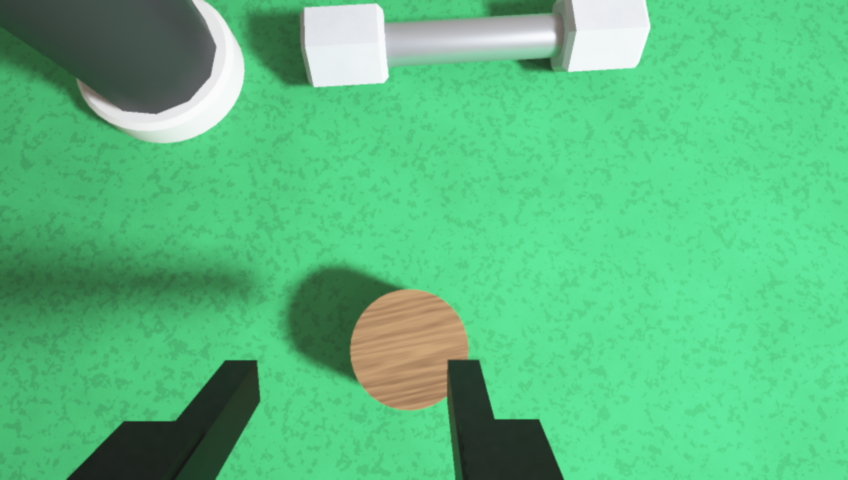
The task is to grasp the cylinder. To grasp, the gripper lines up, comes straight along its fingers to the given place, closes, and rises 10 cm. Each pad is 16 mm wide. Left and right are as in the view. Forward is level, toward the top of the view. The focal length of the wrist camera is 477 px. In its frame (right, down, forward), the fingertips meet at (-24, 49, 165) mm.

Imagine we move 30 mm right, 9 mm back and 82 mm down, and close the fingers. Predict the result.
A finger hits the cylinder on the way in.

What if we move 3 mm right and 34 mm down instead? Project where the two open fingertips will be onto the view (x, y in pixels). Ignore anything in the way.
(294, 373) and (450, 372)

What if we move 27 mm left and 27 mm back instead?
(173, 463) and (368, 462)

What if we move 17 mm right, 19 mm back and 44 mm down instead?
(329, 417) and (480, 416)
